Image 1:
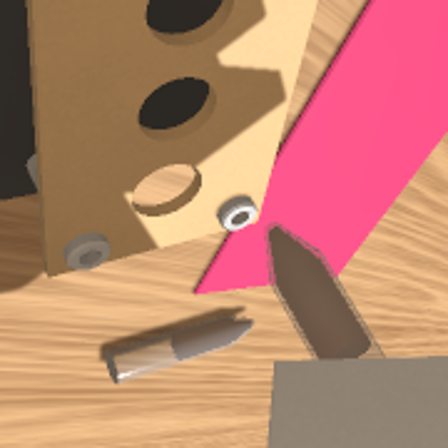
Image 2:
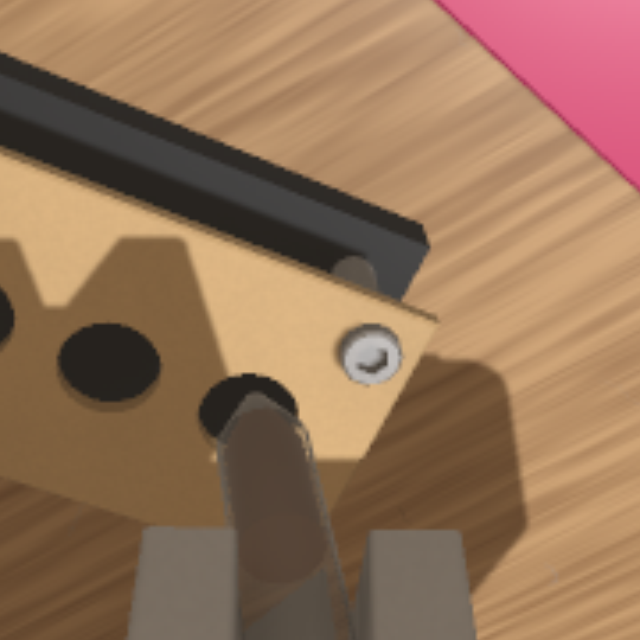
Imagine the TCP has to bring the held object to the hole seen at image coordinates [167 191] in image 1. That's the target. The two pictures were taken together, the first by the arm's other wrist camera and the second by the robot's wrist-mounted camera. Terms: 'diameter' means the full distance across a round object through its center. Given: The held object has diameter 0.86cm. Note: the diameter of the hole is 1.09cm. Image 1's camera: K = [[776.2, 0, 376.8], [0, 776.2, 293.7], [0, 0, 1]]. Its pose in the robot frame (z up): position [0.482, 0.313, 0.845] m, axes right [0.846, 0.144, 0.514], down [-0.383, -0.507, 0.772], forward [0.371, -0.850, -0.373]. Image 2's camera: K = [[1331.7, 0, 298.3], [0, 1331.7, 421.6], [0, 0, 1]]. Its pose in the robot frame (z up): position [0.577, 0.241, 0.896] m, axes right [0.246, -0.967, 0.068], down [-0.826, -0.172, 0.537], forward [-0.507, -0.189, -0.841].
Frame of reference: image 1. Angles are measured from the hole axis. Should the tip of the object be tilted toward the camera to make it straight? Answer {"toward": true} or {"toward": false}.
{"toward": false}
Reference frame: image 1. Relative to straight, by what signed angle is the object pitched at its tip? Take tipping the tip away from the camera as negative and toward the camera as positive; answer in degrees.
+3°
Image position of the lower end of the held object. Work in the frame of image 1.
(271, 226)
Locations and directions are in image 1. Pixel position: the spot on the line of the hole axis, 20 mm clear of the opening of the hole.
(227, 296)
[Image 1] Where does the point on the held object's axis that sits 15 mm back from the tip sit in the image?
(321, 311)
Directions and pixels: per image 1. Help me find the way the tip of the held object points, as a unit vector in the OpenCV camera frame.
[-0.50, -0.80, 0.32]
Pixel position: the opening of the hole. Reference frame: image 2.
(248, 417)
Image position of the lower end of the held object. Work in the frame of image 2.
(255, 402)
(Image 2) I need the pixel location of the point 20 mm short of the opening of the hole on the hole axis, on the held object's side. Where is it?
(256, 529)
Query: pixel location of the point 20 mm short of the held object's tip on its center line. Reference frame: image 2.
(279, 531)
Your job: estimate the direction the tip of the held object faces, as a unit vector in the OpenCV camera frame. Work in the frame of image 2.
[-0.13, -0.55, 0.83]
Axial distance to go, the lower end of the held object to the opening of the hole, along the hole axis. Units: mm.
13 mm
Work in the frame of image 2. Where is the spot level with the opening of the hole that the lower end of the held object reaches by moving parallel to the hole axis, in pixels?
(249, 333)
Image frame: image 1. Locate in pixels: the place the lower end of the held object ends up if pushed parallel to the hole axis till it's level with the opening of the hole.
(229, 159)
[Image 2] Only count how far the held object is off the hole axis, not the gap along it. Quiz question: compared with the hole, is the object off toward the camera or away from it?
Toward it
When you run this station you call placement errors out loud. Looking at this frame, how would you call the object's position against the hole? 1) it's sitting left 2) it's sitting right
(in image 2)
2
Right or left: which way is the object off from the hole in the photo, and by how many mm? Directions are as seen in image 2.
Right, 1 mm
